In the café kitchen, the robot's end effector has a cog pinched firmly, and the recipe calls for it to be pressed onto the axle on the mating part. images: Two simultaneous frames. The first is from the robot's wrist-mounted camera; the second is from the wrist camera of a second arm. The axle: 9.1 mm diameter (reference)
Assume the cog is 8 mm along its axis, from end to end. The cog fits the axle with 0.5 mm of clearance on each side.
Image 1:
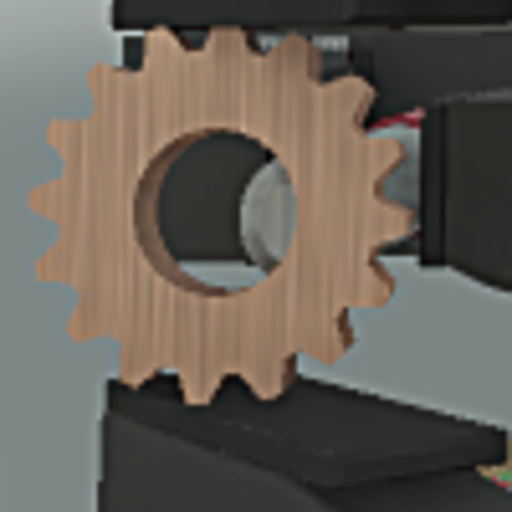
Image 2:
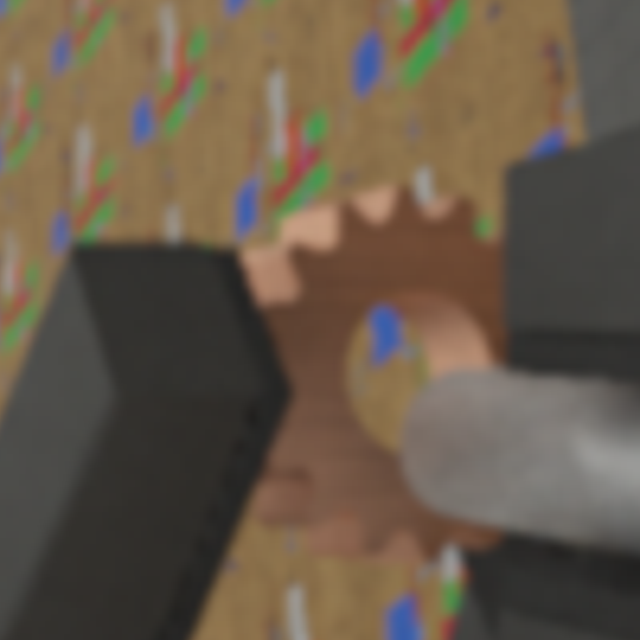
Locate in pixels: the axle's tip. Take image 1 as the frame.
[300, 223]
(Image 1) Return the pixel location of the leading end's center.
[233, 209]
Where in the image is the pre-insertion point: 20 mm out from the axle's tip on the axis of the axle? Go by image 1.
[225, 255]
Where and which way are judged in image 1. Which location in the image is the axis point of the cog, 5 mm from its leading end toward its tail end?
[221, 211]
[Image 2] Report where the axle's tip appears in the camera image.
[454, 440]
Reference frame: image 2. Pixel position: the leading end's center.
[420, 374]
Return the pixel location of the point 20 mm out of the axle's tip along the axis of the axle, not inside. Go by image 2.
[323, 421]
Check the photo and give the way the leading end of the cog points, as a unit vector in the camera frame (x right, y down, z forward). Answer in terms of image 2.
[0.29, -0.15, -0.95]
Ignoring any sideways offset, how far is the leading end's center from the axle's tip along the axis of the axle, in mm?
3 mm
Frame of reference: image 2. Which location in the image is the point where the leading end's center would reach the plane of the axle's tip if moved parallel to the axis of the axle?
[440, 376]
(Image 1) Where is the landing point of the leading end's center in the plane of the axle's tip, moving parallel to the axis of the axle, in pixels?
[243, 205]
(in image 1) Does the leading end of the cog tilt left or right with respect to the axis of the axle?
left
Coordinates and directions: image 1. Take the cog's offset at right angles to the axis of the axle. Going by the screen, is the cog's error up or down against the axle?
The error is up on the screen.
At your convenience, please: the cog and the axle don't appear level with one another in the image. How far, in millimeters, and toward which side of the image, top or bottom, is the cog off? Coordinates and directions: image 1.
Toward the top, 1 mm
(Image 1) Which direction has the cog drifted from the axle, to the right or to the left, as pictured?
It has drifted to the left.
